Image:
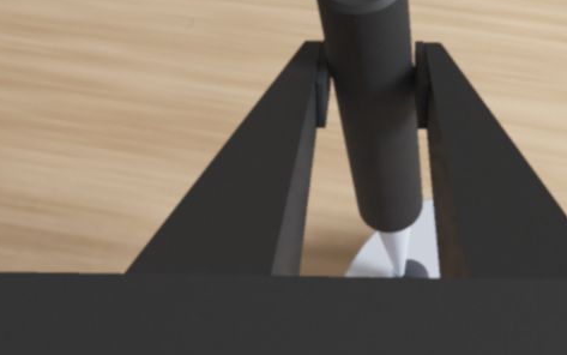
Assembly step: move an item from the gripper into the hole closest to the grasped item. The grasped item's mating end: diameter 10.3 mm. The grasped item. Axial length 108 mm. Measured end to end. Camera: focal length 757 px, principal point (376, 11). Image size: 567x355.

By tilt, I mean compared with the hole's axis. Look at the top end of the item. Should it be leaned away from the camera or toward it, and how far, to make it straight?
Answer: Toward the camera, 8 degrees

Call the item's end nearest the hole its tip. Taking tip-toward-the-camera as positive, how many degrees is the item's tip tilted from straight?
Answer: 8 degrees

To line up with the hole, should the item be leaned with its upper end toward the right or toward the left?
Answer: Its upper end should be leaned toward the right.

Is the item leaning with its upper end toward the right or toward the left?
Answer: Its upper end is leaning toward the left.

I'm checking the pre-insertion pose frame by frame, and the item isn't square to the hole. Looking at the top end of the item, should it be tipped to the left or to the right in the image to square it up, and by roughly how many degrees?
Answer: To the right, about 7°

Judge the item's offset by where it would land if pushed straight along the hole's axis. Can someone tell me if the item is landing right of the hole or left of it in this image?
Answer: It's landing left of it.

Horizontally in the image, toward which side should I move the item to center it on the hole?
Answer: The right.

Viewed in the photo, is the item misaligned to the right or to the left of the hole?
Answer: Left
